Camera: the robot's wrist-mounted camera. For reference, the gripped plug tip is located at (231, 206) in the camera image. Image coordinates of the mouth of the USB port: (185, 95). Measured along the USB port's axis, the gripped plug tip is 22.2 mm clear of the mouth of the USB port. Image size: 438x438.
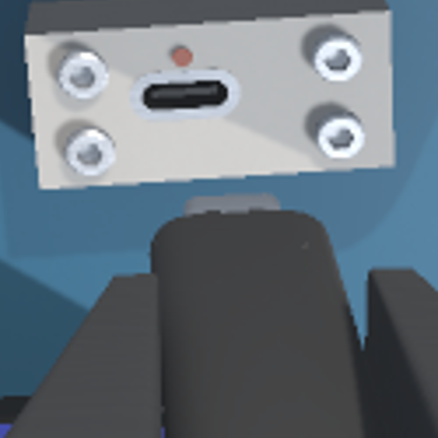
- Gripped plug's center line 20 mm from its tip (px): (256, 339)
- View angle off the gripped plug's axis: 29°
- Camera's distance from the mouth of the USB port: 15.6 cm
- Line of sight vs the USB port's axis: 25°
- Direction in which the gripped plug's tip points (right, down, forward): [-0.05, -0.30, 0.95]
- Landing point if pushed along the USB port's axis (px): (219, 98)
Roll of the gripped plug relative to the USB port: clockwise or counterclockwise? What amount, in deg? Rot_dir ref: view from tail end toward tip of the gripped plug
3° clockwise
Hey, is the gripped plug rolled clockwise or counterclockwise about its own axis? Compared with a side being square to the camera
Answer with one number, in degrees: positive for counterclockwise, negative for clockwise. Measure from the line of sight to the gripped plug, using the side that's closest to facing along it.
-9
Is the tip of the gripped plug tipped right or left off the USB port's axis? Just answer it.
Left
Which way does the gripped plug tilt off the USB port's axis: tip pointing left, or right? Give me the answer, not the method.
Left
